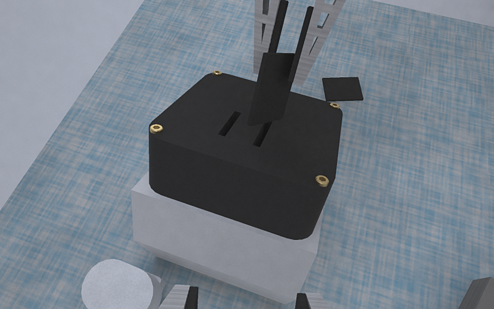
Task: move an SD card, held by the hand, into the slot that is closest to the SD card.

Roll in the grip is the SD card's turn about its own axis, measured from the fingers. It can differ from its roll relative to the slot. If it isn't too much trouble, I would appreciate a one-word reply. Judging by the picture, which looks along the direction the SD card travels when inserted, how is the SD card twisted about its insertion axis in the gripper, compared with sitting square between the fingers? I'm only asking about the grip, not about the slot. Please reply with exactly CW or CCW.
CW
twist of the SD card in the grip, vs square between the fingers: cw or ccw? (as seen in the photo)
cw
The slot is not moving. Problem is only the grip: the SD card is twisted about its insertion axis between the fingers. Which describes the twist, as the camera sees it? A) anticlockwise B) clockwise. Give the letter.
B
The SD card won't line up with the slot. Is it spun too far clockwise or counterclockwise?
It's spun 28° too far clockwise.
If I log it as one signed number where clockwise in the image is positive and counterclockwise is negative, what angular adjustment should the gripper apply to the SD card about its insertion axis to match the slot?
-28°
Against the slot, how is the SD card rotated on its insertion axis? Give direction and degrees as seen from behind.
Clockwise 28°
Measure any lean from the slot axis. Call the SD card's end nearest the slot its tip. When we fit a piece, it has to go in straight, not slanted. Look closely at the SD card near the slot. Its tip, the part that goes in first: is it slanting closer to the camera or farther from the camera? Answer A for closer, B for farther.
A
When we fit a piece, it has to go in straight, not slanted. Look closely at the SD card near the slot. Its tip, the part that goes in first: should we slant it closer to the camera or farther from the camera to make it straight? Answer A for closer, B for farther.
B
